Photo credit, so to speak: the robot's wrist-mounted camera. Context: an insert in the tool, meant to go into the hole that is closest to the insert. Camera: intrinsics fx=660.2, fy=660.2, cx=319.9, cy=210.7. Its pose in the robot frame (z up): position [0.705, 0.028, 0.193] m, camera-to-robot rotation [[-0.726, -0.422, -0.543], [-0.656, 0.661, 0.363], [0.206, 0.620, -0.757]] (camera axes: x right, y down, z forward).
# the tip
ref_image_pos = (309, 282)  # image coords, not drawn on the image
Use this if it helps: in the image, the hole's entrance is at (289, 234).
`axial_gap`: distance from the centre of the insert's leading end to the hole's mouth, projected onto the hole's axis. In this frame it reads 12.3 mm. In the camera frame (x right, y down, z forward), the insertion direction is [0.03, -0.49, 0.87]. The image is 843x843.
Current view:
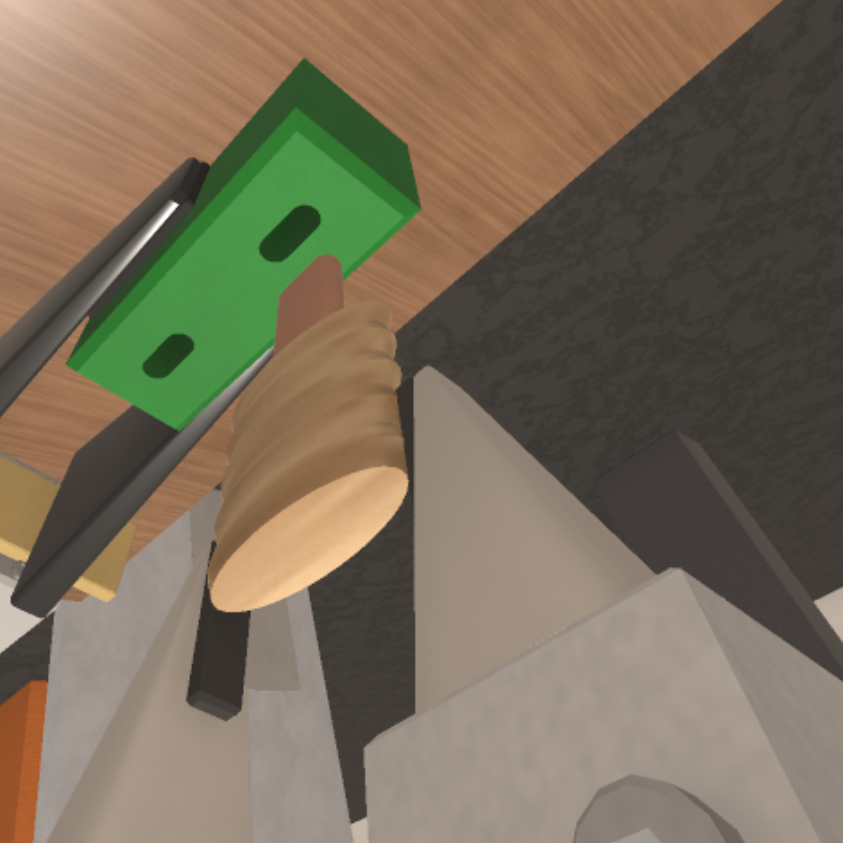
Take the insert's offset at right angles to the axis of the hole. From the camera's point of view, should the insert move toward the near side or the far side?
Toward the near side.
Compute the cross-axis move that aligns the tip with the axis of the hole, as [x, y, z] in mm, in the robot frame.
[3.7, 1.7, -1.1]
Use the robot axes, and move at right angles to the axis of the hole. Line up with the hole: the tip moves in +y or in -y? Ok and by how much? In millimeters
+y, 2 mm
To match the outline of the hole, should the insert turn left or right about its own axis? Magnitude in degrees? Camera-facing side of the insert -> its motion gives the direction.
0°
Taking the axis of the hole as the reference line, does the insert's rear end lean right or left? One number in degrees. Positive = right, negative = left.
1
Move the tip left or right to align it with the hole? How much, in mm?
left, 4 mm
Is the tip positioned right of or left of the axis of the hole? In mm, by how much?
right, 4 mm
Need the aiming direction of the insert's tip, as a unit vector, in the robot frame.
[-0.28, 0.01, -0.96]
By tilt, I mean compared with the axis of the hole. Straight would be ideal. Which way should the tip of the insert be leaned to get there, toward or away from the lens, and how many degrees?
Toward the lens, 2°
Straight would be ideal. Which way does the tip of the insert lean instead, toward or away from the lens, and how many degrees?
Away from the lens, 2°
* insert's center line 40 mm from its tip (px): (304, 498)
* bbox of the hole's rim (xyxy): [259, 205, 320, 262]
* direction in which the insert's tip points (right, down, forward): [0.00, -0.47, 0.89]
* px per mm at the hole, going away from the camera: 4.9
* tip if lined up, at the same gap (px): (284, 275)
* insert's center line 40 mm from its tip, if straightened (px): (294, 505)
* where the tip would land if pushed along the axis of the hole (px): (312, 240)
